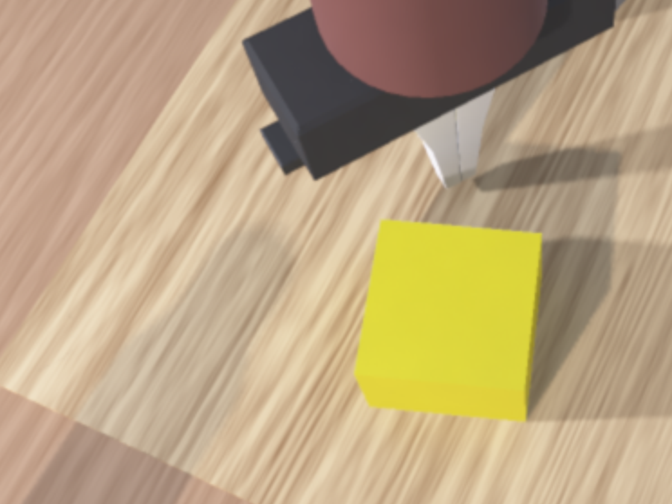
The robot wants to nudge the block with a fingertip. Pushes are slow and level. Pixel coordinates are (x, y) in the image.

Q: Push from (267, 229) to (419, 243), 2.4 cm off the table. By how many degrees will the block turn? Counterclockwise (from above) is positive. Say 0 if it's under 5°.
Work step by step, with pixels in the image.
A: In the image, it goes mostly right.
The center of mass is at (454, 321). Projected to the push's height, it's at (452, 314).
The push's line passes above the center of mass.
Pushing right, above the center of mass, turns it clockwise.
Answer: -21
